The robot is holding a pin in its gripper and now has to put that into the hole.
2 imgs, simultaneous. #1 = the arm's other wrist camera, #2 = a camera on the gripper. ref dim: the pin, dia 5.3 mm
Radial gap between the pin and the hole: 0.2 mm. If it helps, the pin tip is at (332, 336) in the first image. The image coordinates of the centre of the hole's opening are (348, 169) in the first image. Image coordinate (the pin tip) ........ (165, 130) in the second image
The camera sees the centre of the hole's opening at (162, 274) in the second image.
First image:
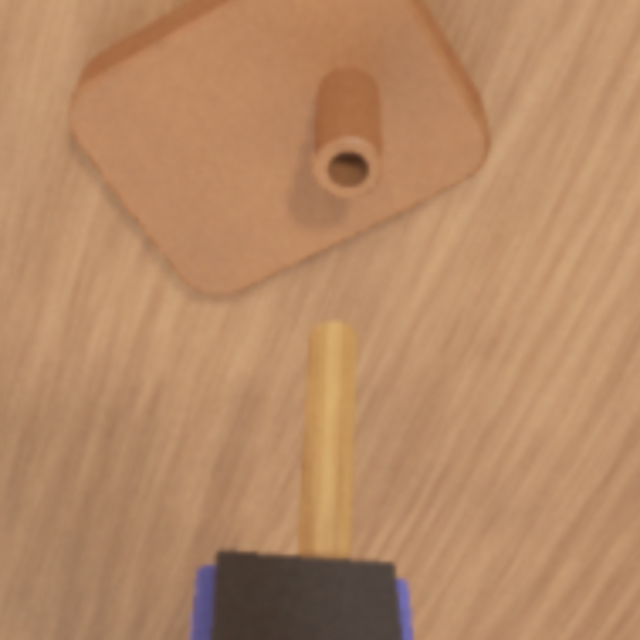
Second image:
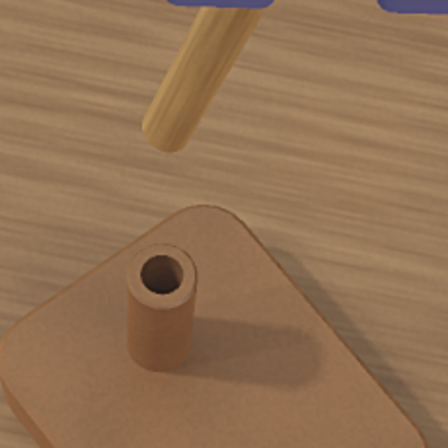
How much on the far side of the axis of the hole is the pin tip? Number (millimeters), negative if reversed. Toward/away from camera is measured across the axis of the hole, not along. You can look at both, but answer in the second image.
-1.8
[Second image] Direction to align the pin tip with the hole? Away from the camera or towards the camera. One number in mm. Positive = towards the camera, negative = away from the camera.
-1.8
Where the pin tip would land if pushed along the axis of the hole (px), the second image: (158, 287)
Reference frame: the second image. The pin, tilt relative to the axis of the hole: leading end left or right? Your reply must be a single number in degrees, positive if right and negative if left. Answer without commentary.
-16
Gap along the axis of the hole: 37.7 mm
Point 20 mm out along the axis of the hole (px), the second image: (166, 198)
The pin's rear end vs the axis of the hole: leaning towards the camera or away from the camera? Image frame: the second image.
Away
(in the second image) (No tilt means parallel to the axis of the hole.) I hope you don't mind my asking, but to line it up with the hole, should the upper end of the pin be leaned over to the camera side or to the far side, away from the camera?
Camera side
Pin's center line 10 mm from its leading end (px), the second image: (195, 76)
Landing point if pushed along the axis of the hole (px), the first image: (335, 165)
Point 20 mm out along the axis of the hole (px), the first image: (348, 252)
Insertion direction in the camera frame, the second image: [-0.05, 0.25, 0.97]
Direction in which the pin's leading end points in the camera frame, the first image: [0.05, -0.65, 0.76]
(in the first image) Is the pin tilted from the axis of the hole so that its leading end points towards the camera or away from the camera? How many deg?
16° towards
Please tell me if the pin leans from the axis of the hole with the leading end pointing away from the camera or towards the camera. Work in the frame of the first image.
Towards
